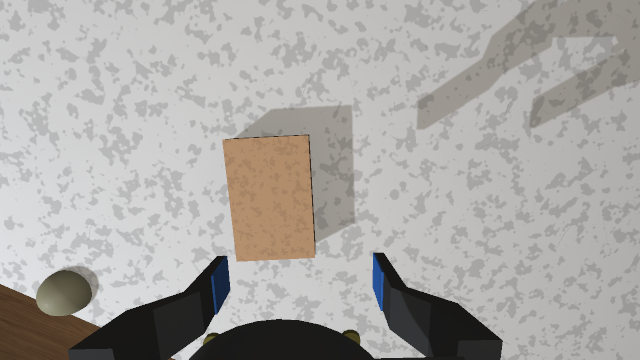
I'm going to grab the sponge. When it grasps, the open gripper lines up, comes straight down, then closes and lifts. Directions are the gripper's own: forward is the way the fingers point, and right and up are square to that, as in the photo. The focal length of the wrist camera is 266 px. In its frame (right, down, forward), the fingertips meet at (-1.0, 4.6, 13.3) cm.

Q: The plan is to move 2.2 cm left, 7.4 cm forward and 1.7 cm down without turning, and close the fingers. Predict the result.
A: It's held firmly, and lifts cleanly.

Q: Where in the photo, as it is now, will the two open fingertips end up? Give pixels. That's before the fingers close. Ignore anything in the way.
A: (234, 243) and (325, 241)
